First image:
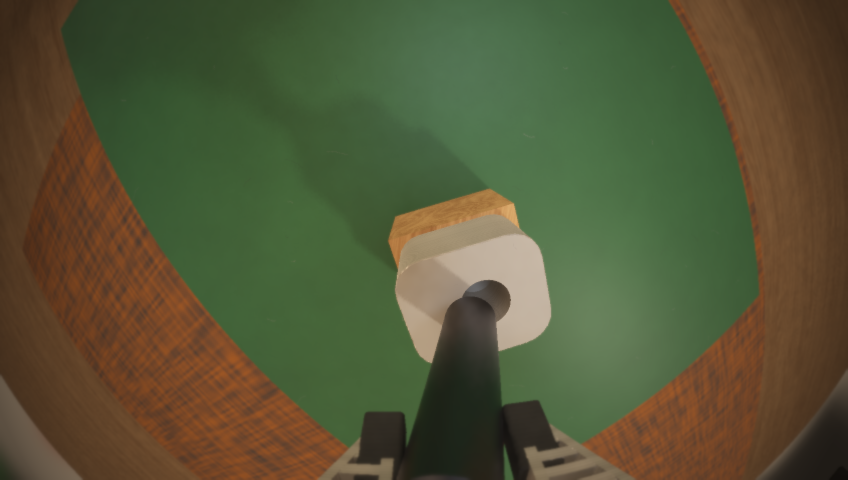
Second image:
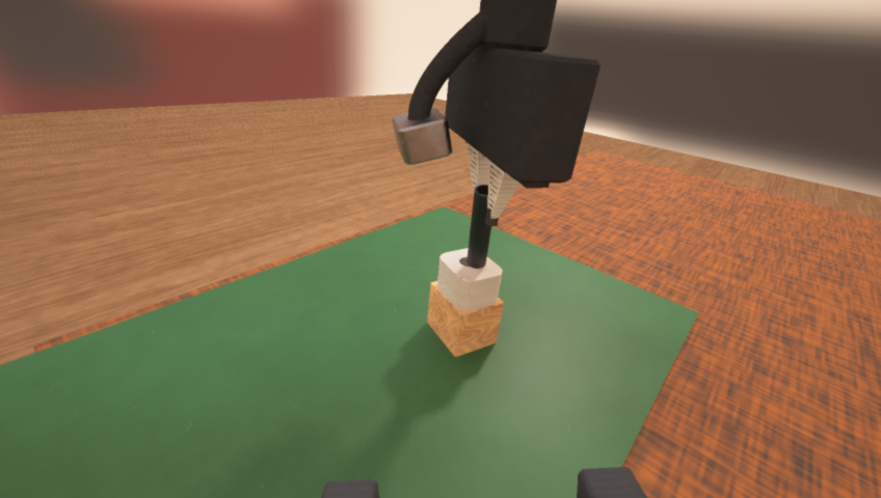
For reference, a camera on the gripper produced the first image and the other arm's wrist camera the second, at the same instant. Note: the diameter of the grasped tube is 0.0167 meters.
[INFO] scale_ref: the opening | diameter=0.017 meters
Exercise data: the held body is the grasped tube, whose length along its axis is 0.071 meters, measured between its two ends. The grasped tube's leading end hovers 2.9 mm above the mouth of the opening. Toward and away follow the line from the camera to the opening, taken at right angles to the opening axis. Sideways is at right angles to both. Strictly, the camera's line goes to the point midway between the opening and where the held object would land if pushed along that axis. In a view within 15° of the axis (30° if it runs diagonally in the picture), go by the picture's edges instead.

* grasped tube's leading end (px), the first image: [470, 320]
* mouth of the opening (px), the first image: [485, 303]
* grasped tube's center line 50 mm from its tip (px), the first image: [459, 423]
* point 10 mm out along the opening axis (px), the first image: [492, 318]
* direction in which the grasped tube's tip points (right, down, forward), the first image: [0.17, -0.17, 0.97]
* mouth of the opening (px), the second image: [469, 261]
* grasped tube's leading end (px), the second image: [476, 261]
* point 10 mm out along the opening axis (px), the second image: [470, 251]
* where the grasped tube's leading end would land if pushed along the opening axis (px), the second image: [475, 264]
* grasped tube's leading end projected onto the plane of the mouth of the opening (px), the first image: [469, 315]

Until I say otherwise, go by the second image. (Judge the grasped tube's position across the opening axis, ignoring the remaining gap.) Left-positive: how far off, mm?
-6 mm

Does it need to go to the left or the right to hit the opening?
left

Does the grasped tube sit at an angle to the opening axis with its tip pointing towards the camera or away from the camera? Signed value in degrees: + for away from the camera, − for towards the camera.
11.8

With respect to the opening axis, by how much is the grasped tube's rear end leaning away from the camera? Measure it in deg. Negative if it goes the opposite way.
-11.8

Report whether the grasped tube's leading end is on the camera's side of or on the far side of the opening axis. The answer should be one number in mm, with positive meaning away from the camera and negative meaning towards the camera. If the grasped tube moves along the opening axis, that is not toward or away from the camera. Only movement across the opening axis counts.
-3

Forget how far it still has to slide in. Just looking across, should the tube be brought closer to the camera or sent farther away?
farther away
